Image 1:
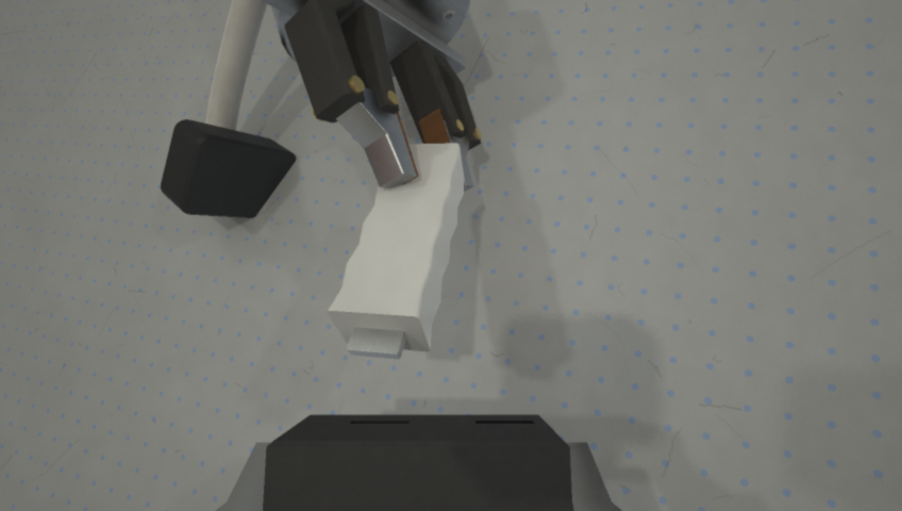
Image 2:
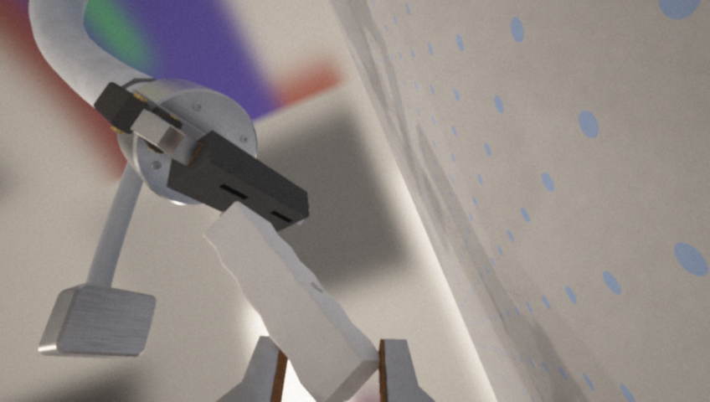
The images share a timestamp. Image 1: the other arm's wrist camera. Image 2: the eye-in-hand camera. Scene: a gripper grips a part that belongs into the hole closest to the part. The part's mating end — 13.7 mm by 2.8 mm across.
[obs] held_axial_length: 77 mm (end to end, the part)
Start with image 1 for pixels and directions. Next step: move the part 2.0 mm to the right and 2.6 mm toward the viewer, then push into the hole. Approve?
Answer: No. Swing the part's tail end 14.2 degrees to the left and 29.4 degrees toward the viewer, pivoting on its tip. Turn it 11.2 degrees anticlockwise, as seen from its tail end. Then make that move, and push it straight in.

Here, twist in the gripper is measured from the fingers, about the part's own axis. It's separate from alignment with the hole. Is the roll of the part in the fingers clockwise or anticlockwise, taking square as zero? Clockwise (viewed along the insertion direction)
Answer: Anticlockwise
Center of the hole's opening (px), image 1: (379, 422)
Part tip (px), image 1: (373, 354)
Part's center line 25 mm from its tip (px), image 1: (397, 275)
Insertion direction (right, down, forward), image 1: [0.00, 0.99, -0.15]
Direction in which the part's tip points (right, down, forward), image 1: [-0.17, 0.76, -0.63]
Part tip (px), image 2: (232, 219)
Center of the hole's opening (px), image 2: (234, 192)
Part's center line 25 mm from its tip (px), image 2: (263, 260)
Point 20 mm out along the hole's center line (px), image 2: (232, 232)
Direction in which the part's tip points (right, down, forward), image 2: [-0.64, -0.56, 0.53]
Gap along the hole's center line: 15.6 mm
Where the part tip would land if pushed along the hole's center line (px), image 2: (233, 187)
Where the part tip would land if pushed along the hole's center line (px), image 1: (371, 420)

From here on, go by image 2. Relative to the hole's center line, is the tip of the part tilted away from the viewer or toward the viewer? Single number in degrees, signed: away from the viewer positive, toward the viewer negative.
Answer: 18.3

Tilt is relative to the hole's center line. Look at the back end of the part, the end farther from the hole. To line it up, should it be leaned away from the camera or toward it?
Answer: Away
